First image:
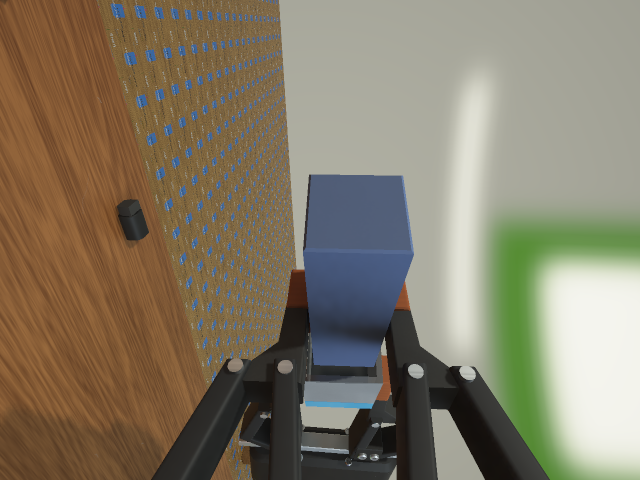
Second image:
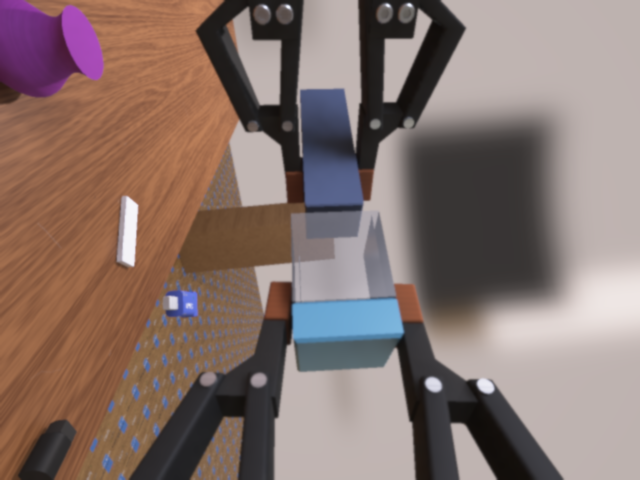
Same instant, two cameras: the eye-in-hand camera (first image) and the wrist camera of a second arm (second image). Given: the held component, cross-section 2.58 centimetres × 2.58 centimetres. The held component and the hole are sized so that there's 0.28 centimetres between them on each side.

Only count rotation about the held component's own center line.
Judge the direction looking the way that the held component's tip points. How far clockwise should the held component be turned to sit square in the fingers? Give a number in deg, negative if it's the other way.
0
